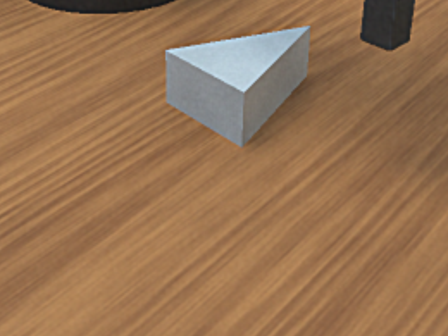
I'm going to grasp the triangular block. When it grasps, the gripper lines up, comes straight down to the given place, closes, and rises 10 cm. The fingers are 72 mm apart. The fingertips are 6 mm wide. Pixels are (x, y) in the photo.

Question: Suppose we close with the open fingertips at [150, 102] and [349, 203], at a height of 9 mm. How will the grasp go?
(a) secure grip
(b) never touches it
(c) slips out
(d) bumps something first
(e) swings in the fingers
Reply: b
